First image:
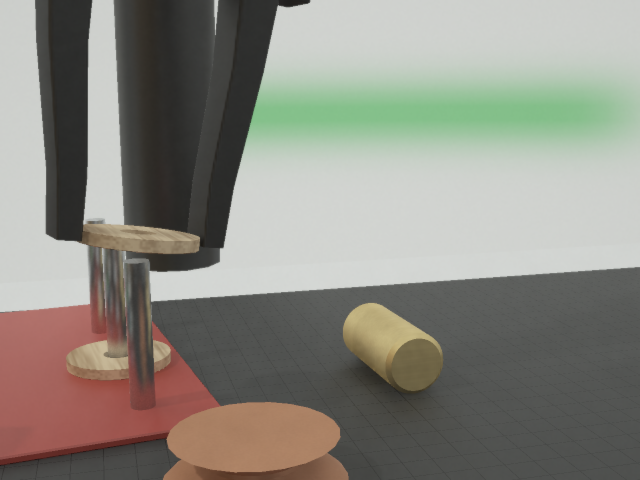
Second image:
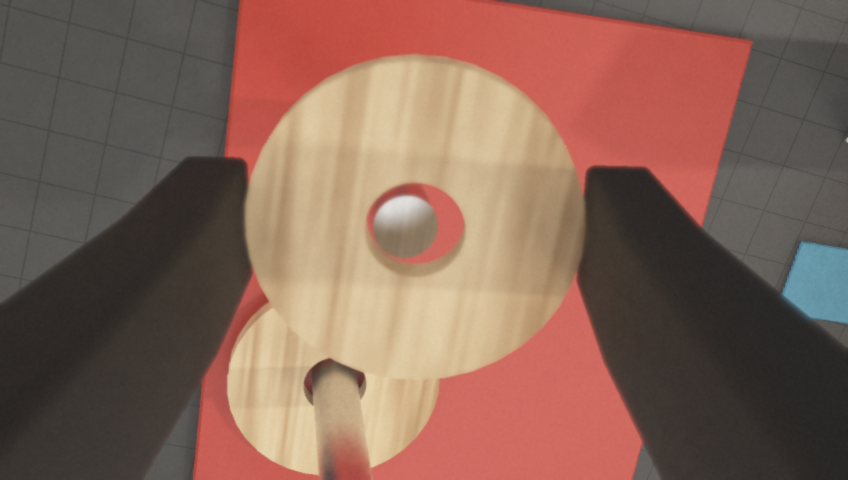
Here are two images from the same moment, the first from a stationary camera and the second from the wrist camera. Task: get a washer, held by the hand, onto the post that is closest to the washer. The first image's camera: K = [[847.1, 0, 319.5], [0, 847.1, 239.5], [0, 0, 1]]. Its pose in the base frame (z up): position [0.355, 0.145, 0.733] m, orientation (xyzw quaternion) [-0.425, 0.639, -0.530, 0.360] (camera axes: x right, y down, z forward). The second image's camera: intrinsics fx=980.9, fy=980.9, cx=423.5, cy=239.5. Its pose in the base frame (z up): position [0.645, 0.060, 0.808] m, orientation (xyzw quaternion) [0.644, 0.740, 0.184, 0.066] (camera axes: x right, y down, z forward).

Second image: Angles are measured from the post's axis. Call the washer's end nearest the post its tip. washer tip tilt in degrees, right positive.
8.3
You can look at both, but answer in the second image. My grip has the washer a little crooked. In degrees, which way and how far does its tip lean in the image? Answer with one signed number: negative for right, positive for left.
-8.3°
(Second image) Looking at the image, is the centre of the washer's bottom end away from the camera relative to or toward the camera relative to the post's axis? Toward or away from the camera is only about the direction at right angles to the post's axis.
toward
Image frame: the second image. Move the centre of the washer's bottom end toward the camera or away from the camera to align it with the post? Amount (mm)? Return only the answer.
3.7 mm away
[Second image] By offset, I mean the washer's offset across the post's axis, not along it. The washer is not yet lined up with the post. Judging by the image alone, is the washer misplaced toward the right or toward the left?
Toward the right
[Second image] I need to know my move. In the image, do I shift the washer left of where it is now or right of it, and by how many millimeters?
Left of it, 1.9 mm
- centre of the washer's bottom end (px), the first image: [137, 244]
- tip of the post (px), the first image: [136, 260]
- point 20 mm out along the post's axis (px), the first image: [133, 212]
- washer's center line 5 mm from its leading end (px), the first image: [138, 232]
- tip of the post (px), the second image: [405, 227]
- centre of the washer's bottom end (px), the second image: [415, 218]
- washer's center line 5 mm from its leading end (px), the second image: [415, 230]
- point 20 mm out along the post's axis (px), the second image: [423, 277]
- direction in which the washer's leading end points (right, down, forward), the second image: [0.01, -0.37, 0.93]
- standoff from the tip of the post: 7.4 mm
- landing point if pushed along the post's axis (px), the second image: [409, 202]
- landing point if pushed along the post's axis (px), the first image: [138, 262]
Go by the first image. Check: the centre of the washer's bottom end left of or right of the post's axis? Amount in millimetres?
0.8 mm right
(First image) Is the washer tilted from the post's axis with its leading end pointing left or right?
left
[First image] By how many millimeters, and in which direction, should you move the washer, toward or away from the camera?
4.1 mm away from the camera
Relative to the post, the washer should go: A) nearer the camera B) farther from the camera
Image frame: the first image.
B
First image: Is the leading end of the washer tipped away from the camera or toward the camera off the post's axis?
toward
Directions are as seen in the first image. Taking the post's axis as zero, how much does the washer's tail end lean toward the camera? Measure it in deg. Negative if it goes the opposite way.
-3.3
